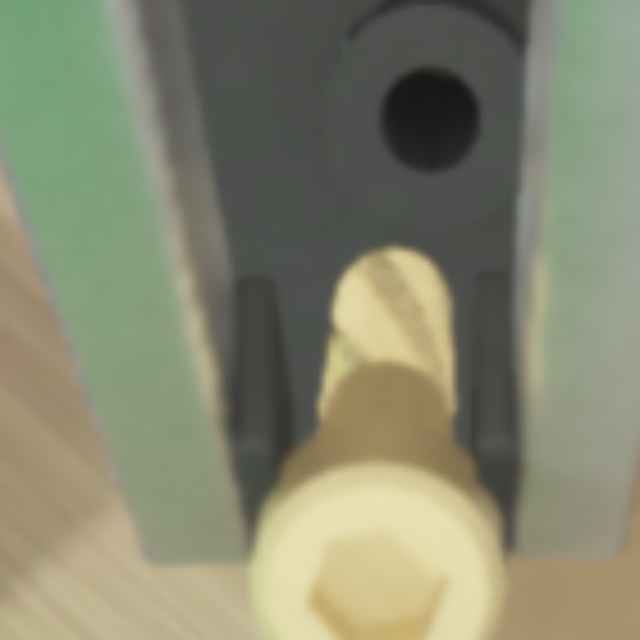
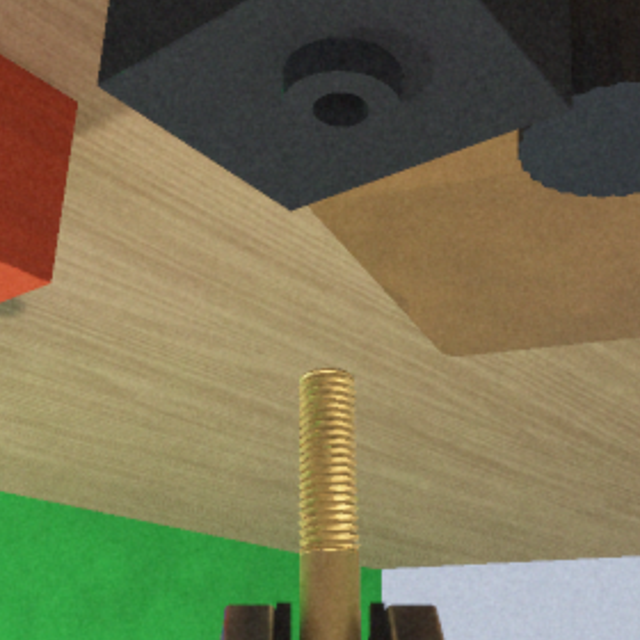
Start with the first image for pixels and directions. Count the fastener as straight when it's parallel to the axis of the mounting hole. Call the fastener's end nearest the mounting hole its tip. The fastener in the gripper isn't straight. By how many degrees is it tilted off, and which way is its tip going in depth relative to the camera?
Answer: 6°, tip away from the camera

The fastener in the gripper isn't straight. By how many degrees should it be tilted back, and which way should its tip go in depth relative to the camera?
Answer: 6°, tip toward the camera

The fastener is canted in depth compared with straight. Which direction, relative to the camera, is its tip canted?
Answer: Away from the camera

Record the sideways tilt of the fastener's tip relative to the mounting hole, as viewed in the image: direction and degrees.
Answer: Left, 2°

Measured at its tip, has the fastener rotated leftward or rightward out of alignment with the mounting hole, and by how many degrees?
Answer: Leftward, 2°
